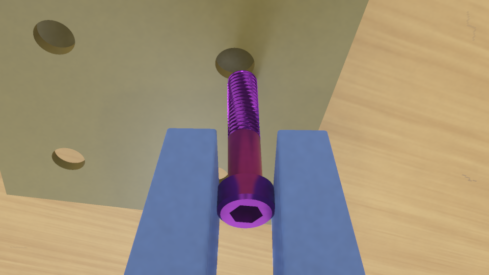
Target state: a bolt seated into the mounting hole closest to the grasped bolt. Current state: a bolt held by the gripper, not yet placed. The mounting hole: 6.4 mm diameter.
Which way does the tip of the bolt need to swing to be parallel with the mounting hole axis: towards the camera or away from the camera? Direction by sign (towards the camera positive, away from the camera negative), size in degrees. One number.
-2.3
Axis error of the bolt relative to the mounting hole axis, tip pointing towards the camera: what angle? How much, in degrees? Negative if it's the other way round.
2.3
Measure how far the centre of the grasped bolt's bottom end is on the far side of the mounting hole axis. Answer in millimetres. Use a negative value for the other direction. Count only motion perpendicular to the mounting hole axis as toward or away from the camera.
3.2
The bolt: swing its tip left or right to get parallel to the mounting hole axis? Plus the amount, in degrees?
Right, 2.2°
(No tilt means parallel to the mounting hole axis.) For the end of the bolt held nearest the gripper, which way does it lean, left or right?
right
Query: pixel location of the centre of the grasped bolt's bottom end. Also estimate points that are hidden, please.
[242, 80]
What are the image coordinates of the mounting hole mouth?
[234, 64]
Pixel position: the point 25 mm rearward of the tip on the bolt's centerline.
[245, 205]
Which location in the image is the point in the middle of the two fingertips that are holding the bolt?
[246, 174]
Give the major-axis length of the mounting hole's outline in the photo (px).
39 px
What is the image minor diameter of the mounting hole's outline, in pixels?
32 px
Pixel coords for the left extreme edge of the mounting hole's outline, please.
[215, 63]
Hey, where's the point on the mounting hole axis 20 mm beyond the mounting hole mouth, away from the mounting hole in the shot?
[230, 154]
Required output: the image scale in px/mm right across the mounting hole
6.2
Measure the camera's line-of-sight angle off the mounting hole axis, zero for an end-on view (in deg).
36.7°
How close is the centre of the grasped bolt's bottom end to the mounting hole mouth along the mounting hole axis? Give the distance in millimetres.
0.3 mm
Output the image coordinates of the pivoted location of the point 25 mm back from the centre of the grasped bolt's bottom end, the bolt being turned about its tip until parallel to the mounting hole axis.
[238, 201]
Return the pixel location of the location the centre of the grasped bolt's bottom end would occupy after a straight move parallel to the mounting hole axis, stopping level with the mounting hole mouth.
[242, 79]
